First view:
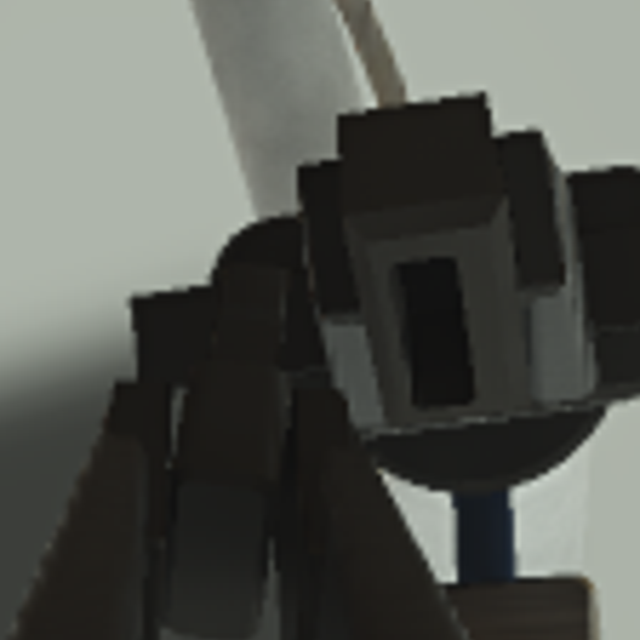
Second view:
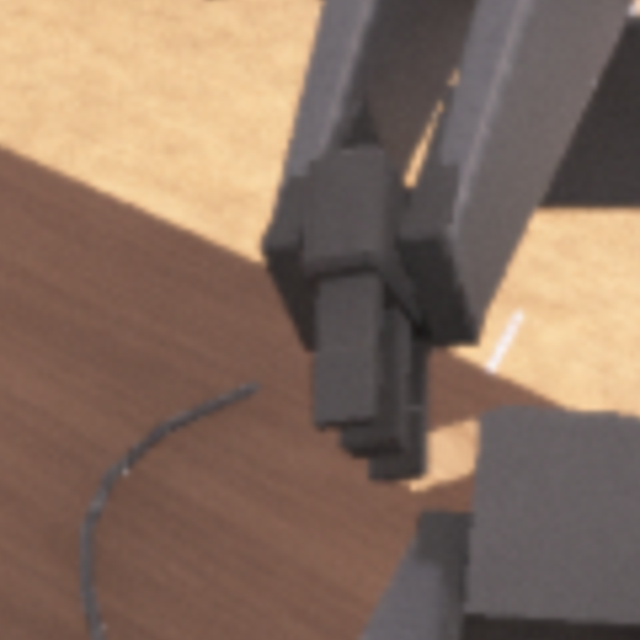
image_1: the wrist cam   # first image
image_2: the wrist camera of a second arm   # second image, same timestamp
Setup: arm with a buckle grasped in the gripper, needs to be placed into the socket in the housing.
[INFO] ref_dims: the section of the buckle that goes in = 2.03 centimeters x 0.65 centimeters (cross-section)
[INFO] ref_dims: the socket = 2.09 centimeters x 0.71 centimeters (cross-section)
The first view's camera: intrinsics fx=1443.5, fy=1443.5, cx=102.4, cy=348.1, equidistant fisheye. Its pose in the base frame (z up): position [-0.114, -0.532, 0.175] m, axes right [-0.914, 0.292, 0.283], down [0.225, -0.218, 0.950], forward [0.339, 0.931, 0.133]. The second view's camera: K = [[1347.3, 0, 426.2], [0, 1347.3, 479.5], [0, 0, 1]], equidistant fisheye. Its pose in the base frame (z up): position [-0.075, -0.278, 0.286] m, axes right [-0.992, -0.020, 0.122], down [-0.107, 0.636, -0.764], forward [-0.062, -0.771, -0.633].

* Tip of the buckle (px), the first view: x=251, y=332
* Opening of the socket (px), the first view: x=434, y=336
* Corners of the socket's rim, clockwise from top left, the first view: x=385, y=264, x=456, y=254, x=478, y=403, x=413, y=411
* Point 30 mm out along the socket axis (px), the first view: x=452, y=560
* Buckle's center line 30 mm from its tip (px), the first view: x=216, y=559
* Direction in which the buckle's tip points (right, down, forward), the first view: [0.17, -0.68, 0.71]
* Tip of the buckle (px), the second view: x=373, y=452
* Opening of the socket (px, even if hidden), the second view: x=550, y=455
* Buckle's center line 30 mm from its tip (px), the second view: x=379, y=209
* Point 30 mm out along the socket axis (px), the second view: x=561, y=203
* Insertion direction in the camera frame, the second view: [-0.08, 0.94, -0.34]
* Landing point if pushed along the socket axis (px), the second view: x=372, y=461
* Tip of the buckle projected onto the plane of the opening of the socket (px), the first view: x=251, y=325

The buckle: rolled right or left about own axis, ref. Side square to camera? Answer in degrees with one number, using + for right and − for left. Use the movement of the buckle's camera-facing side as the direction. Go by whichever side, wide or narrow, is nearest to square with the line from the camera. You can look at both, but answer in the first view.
-2

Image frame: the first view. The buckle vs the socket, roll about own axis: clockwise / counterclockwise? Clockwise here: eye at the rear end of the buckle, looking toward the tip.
Clockwise

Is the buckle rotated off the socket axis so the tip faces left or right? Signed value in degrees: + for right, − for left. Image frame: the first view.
4

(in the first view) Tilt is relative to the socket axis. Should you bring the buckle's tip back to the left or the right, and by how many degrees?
The left, 4°

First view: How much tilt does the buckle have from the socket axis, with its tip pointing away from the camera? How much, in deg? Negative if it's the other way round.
-1

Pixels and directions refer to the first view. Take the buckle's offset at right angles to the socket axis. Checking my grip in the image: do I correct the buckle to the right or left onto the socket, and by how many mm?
Right, 19 mm

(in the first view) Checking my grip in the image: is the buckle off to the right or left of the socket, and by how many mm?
Left, 19 mm

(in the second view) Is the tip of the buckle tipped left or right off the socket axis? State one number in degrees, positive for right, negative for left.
4

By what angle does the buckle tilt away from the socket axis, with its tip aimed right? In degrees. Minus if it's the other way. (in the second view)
4
